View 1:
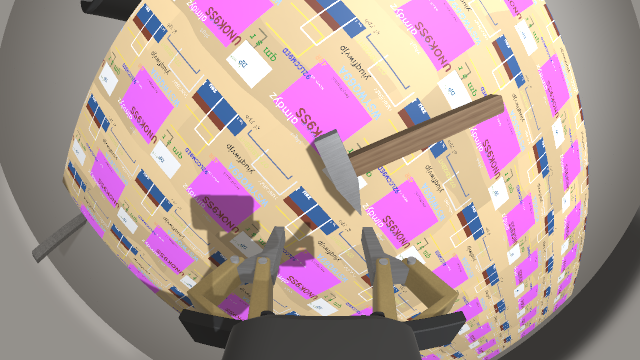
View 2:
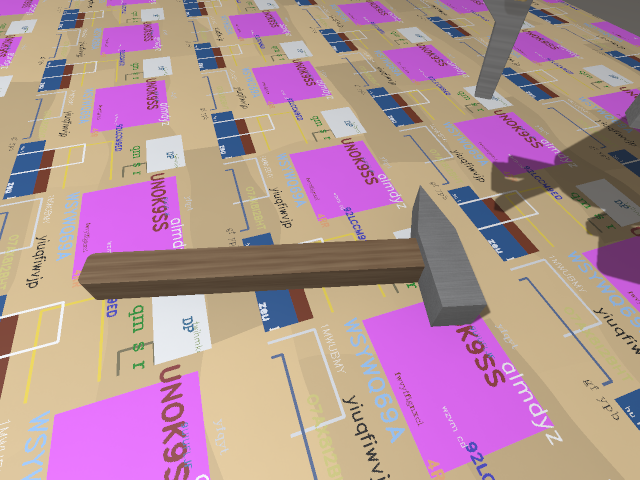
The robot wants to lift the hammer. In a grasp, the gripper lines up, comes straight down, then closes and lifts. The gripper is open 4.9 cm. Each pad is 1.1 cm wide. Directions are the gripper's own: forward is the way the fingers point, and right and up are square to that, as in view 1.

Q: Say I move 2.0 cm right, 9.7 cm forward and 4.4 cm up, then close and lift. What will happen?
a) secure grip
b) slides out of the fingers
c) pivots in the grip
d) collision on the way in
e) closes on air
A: d

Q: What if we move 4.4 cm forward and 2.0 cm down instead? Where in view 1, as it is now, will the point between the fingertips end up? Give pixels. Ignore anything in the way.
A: [323, 223]

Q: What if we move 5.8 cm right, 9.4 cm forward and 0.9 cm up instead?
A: [381, 172]
